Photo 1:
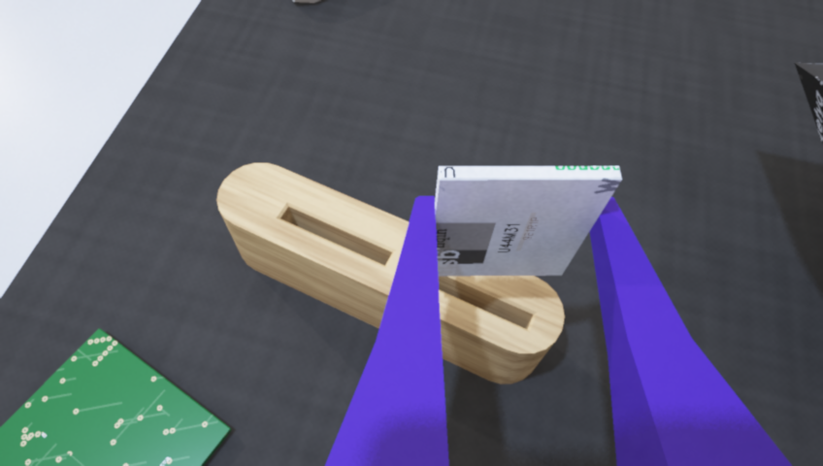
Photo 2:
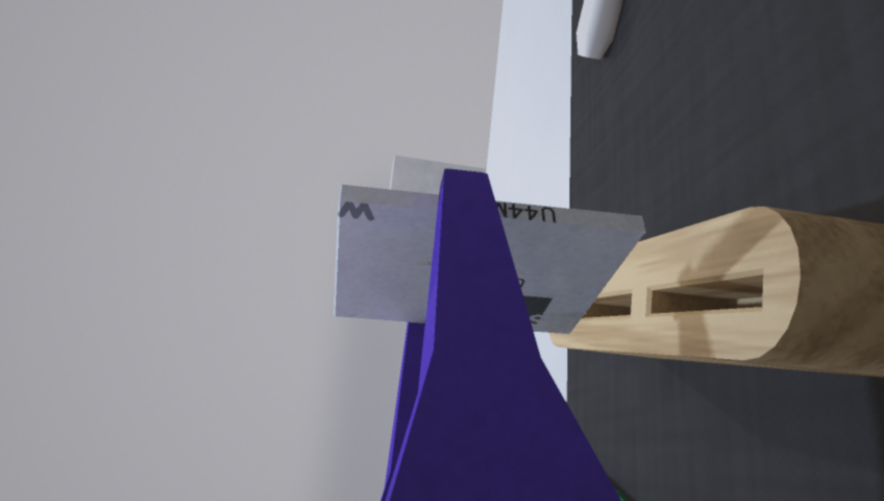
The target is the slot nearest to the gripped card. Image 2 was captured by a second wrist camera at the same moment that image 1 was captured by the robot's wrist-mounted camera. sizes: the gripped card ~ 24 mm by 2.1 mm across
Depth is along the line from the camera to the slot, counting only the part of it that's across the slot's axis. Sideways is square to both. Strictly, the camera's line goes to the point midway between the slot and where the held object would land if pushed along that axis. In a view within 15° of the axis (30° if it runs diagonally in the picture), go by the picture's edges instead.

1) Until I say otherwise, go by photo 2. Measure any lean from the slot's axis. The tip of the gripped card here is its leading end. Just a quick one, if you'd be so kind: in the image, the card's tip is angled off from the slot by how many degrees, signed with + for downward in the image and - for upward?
-2°
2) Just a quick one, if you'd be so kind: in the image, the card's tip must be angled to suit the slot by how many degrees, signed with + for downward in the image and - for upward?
+2°
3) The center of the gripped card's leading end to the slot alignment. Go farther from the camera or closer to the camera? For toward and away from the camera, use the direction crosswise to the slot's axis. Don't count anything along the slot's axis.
farther
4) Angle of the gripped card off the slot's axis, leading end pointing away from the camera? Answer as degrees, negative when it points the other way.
0
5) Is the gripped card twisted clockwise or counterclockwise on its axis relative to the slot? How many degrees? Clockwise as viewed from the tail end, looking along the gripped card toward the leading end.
26 degrees counterclockwise
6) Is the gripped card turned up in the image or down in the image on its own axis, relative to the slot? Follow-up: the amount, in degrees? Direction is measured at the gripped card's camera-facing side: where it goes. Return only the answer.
26 degrees up
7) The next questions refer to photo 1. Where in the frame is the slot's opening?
(471, 294)
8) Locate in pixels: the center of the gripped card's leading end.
(494, 270)
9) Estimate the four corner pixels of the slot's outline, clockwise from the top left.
(418, 262), (534, 313), (528, 328), (411, 276)
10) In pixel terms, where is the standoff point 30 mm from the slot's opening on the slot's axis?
(496, 218)
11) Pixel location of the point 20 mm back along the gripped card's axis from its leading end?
(514, 216)
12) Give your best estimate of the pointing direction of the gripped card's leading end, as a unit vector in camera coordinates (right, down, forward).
[-0.02, 0.46, 0.89]
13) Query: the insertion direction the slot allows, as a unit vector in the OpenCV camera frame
[-0.03, 0.49, 0.87]
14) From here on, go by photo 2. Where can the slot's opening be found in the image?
(694, 296)
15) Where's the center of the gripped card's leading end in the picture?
(602, 282)
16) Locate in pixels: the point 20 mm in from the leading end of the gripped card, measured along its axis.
(439, 268)
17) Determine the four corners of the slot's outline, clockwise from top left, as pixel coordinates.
(648, 289), (760, 273), (758, 306), (647, 313)
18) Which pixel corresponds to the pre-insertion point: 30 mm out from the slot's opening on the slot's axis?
(466, 267)
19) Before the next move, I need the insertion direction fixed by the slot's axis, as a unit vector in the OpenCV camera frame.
[0.98, 0.13, 0.13]
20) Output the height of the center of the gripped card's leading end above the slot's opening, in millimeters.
13.6
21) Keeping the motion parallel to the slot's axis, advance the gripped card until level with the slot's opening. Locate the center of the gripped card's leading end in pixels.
(706, 295)
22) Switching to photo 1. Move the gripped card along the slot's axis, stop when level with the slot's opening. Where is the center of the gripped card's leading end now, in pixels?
(483, 300)
